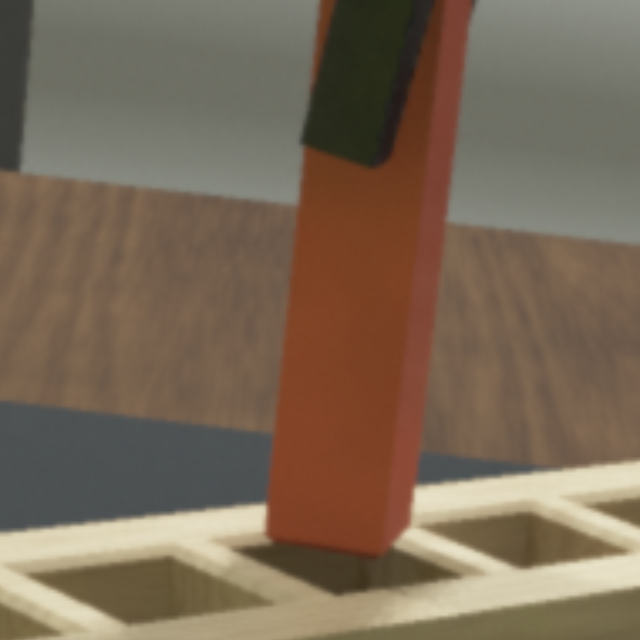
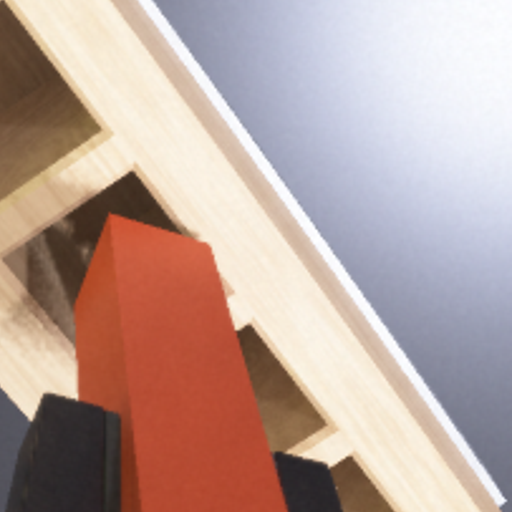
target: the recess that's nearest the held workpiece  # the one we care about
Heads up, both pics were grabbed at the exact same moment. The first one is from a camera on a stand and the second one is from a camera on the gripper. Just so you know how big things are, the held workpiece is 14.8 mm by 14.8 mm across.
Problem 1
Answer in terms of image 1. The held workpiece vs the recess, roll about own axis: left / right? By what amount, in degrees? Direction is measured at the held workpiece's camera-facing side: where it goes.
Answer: right, 35 degrees
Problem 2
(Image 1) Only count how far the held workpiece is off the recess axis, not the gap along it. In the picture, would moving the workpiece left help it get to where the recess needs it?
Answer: No
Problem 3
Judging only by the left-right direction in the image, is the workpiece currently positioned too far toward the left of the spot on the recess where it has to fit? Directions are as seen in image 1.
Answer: Yes
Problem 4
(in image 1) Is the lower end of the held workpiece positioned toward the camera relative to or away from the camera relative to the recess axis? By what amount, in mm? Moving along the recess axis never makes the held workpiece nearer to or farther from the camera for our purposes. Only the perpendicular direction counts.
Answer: away, 3.7 mm
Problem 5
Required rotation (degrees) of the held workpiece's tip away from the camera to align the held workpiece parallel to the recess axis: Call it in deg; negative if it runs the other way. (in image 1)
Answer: -1
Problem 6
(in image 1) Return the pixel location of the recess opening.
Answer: x=349, y=556
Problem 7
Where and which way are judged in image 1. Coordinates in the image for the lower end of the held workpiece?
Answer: x=337, y=537
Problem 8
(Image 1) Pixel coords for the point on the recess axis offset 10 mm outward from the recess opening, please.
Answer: x=357, y=478
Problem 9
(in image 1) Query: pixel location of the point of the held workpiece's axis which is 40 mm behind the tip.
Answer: x=372, y=221
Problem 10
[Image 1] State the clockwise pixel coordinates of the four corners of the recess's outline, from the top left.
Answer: x=218, y=540, x=360, y=523, x=479, y=572, x=337, y=592
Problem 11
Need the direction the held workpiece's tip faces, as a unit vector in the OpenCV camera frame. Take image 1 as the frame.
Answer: [-0.15, 0.95, 0.26]
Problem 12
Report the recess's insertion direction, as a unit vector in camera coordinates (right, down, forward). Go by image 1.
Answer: [-0.15, 0.96, 0.25]
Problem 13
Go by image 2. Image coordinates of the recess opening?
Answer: x=113, y=277
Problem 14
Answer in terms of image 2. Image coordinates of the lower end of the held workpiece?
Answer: x=141, y=272
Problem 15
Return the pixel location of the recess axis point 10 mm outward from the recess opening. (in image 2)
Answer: x=117, y=309
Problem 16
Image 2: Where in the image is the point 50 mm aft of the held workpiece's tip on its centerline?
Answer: x=172, y=474
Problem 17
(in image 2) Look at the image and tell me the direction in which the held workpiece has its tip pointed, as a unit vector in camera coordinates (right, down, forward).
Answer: [-0.03, -0.27, 0.96]
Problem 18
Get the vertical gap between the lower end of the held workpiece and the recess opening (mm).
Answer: 1.3 mm
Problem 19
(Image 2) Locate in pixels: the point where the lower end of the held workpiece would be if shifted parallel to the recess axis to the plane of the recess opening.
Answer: x=140, y=268
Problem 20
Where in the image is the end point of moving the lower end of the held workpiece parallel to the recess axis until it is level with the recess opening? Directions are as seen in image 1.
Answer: x=336, y=547
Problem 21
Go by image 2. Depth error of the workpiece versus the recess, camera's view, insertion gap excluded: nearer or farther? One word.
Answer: nearer
